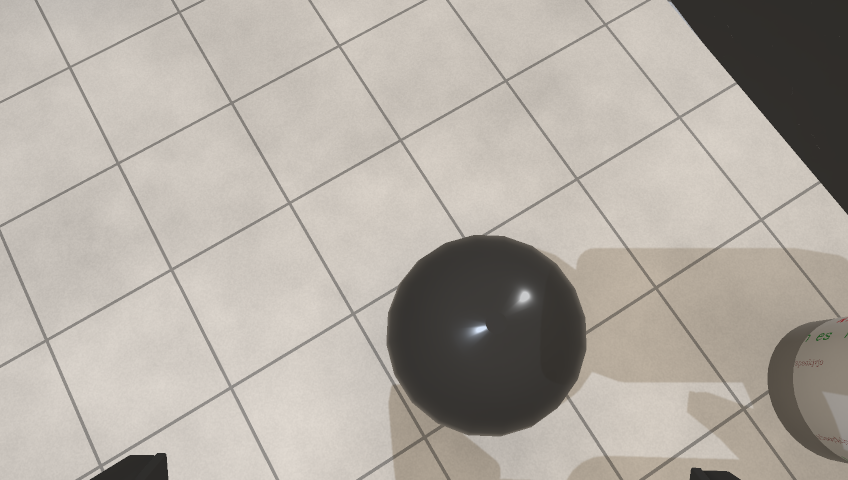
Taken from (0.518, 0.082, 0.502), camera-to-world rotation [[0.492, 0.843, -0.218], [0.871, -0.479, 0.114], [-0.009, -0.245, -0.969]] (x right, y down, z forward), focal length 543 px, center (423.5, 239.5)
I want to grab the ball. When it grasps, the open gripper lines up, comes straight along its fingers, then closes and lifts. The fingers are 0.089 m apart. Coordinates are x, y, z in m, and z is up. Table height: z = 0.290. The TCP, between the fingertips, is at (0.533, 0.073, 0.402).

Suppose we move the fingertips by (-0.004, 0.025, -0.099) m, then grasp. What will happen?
It slips out as the fingers close.

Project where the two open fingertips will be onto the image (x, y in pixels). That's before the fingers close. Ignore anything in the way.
(359, 377) and (609, 384)

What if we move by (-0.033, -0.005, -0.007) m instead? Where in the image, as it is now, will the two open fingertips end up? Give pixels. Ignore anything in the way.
(97, 321) and (547, 332)

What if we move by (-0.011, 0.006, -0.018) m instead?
(216, 392) and (640, 403)
